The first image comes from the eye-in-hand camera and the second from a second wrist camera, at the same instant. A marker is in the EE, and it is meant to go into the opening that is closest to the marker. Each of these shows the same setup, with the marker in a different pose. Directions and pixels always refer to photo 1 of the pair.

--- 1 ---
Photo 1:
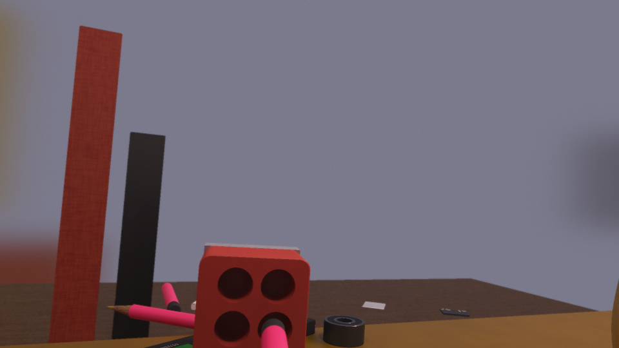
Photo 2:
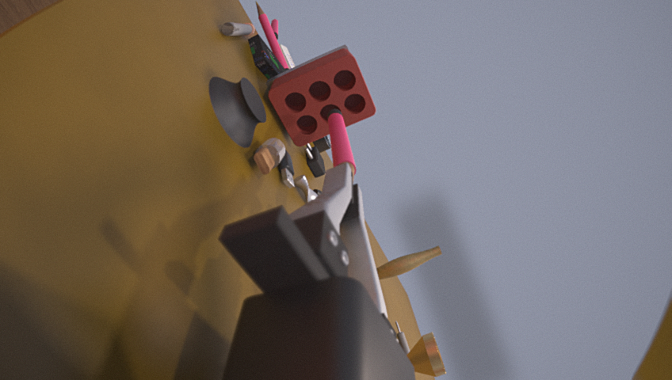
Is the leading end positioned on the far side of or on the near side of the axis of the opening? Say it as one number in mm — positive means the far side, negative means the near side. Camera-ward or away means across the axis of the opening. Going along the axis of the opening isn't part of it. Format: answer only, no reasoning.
-5

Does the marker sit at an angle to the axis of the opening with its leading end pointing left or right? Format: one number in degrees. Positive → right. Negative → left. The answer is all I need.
+3
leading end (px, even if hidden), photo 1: (273, 329)

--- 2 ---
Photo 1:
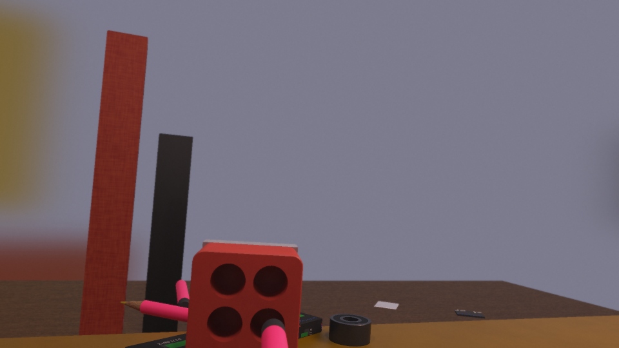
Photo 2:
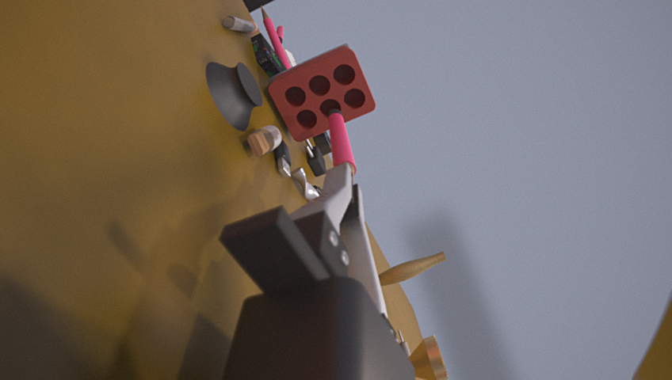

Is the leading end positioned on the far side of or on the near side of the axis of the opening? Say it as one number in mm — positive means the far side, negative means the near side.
-2

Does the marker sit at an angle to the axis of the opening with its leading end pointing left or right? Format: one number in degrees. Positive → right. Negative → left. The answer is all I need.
0
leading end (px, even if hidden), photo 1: (273, 329)

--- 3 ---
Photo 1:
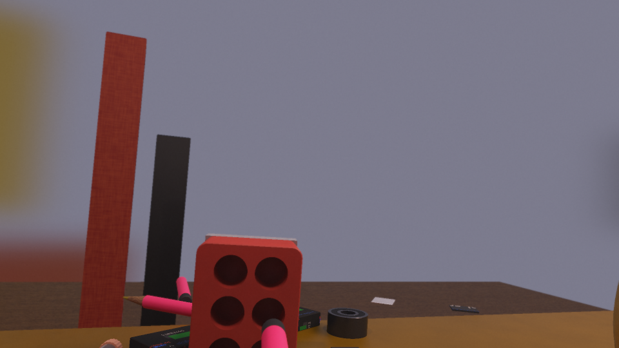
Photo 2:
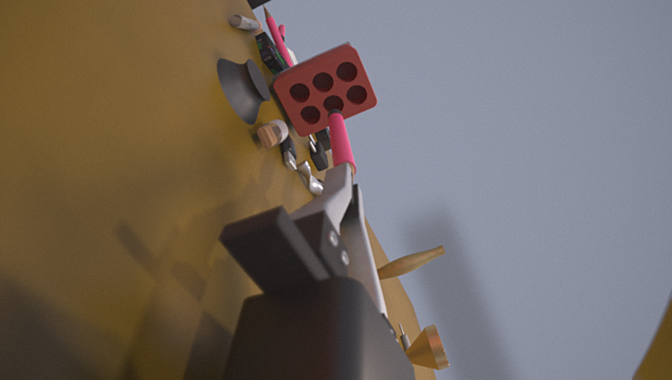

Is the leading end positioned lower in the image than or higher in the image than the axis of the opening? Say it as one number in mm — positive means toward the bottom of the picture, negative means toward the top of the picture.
+1

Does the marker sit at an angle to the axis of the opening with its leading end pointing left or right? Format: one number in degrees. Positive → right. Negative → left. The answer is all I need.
0
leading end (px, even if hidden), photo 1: (273, 329)

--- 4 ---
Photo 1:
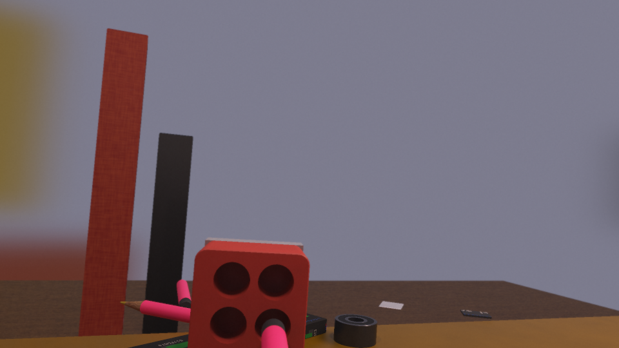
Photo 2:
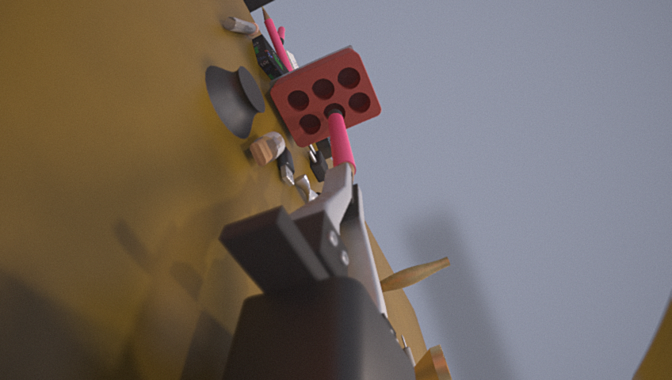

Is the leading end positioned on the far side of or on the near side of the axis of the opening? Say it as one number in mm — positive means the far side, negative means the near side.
0

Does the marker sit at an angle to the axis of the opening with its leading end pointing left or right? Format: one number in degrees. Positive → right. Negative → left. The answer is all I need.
0
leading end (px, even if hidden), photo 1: (273, 329)

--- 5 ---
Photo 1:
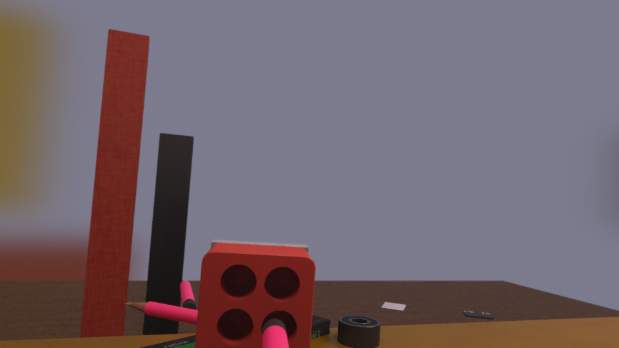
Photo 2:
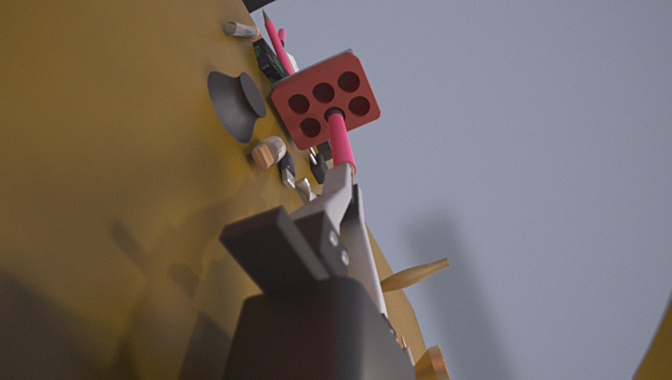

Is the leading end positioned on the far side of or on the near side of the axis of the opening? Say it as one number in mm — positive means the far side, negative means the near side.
-2

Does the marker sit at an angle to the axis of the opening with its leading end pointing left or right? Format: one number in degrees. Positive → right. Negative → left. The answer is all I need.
0
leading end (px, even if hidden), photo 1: (274, 330)
